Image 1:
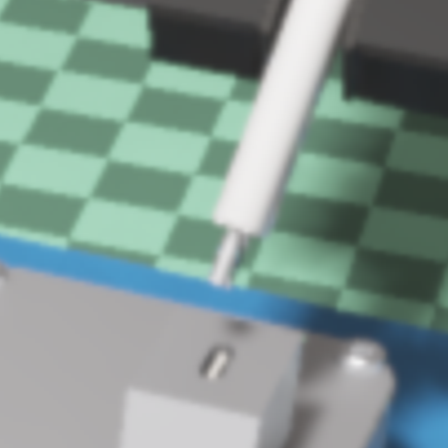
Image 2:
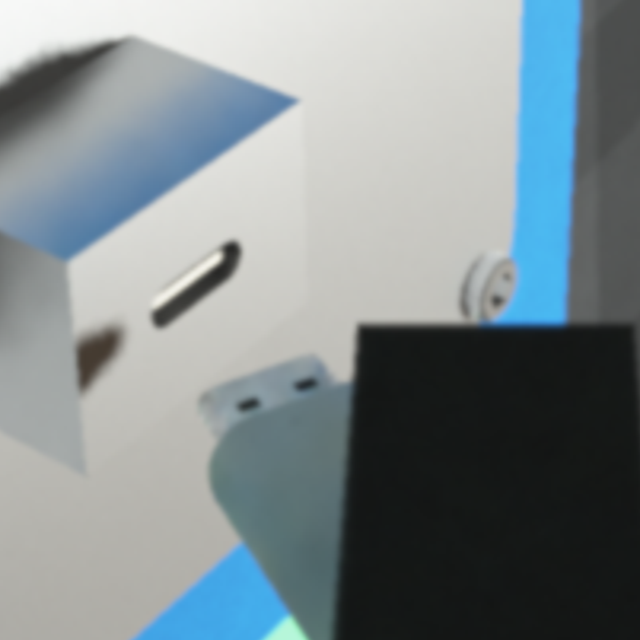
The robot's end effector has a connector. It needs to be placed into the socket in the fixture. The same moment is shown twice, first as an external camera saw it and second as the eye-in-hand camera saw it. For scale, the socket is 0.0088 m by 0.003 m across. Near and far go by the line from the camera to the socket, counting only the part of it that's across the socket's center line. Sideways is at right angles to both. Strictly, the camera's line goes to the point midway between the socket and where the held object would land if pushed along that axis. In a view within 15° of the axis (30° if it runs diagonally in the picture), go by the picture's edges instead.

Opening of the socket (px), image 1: (217, 361)
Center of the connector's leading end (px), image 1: (219, 284)
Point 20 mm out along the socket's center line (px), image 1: (236, 216)
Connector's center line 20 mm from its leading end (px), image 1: (277, 128)
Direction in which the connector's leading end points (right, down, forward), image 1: [-0.34, 0.93, 0.15]
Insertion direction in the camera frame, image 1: [-0.07, 0.80, 0.59]
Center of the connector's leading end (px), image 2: (260, 385)
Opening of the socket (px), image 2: (197, 283)
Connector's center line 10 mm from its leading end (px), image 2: (322, 468)
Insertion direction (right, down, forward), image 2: [-0.82, -0.29, 0.48]
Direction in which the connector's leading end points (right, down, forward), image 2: [-0.43, -0.34, 0.84]
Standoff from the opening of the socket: 8 mm
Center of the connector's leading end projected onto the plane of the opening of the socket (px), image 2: (157, 336)
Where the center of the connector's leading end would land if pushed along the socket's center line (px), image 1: (211, 343)

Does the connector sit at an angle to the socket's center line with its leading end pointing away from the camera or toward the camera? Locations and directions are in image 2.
Away

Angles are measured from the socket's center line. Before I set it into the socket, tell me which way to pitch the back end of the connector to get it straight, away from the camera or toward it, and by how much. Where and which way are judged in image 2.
Away from the camera by 27.3°

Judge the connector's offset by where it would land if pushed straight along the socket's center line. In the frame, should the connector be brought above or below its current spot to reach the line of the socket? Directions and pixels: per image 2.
Above

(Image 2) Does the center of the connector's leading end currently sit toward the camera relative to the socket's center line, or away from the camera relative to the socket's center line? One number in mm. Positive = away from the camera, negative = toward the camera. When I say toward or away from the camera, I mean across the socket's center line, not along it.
-1

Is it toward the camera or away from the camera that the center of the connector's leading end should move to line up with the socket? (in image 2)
Away

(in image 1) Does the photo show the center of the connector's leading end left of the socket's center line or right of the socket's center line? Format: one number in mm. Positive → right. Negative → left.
-1

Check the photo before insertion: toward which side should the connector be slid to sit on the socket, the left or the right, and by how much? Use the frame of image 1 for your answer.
The right, 1 mm
